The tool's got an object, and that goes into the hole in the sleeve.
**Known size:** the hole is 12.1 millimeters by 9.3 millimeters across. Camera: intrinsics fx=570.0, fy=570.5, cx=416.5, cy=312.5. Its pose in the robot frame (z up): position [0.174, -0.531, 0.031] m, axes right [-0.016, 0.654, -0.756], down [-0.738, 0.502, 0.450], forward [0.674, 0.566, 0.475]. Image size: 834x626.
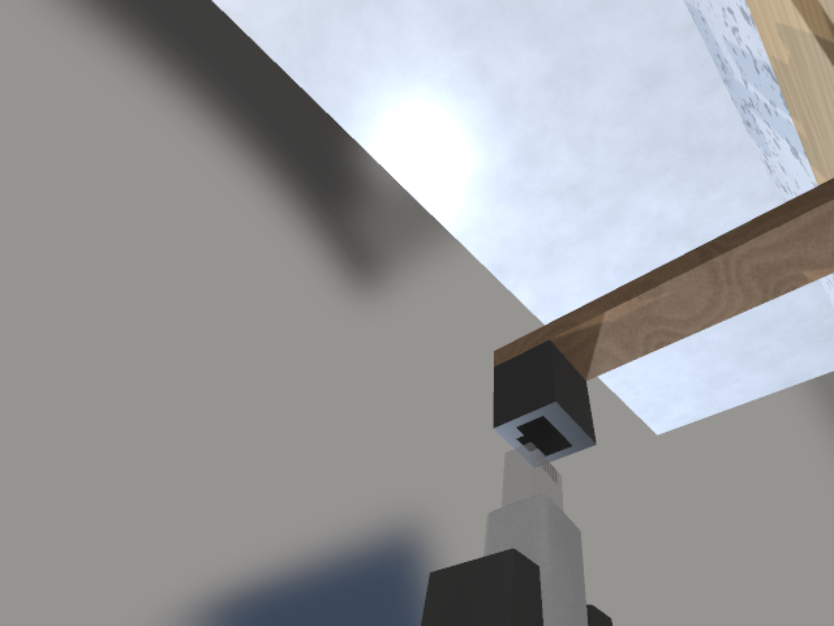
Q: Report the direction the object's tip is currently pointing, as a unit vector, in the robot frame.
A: [0.95, 0.31, 0.02]
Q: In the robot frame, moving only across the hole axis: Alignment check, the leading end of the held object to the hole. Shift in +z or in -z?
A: -z
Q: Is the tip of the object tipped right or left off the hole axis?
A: right
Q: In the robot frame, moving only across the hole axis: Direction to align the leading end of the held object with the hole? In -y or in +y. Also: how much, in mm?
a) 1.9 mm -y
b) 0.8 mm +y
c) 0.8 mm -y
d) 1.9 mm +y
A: d
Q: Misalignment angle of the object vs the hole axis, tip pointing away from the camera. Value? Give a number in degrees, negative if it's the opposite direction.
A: 6
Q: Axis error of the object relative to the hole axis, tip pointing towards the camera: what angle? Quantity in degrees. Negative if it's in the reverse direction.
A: -6
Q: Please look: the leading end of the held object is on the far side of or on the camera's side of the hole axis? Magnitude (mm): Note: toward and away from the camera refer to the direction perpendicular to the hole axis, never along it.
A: camera's side, 0.6 mm
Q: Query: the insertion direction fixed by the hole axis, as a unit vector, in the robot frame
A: [0.98, 0.20, 0.00]
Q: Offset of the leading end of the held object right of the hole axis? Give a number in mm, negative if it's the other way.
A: -2.8
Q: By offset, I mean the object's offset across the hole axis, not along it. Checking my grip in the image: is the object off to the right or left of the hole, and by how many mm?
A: Left, 2.8 mm
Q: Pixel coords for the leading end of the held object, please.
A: (533, 463)
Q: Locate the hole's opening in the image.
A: (544, 436)
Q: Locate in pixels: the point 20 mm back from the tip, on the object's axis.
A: (533, 545)
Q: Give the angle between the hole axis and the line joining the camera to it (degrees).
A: 51°
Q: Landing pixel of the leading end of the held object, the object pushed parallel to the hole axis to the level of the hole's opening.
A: (531, 435)
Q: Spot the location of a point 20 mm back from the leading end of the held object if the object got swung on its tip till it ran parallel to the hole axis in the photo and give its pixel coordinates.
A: (538, 552)
